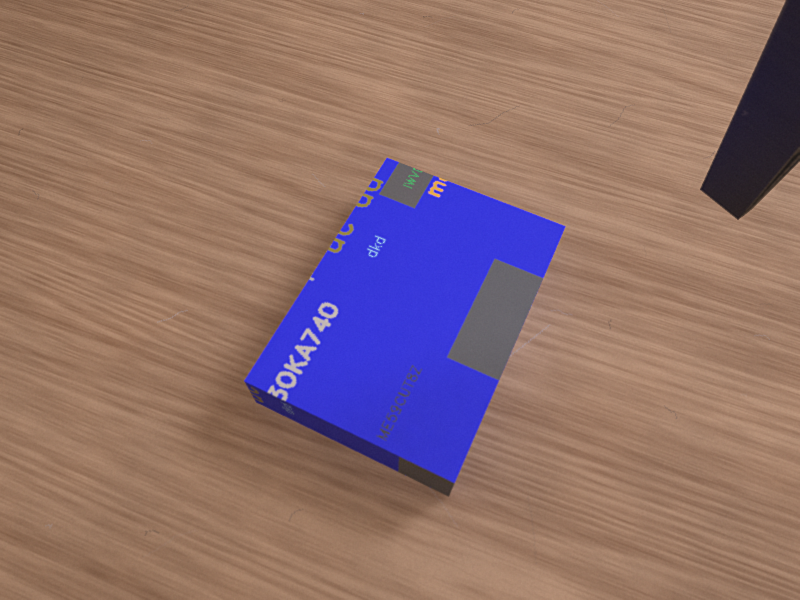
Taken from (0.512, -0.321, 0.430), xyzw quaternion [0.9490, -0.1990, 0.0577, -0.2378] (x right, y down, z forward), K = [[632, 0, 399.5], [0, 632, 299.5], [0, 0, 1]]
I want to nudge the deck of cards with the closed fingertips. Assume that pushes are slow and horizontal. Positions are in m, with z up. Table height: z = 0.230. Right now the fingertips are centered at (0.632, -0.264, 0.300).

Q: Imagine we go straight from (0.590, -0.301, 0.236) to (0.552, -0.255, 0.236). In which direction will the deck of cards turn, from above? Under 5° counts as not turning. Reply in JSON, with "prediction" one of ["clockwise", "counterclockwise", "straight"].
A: {"prediction": "clockwise"}
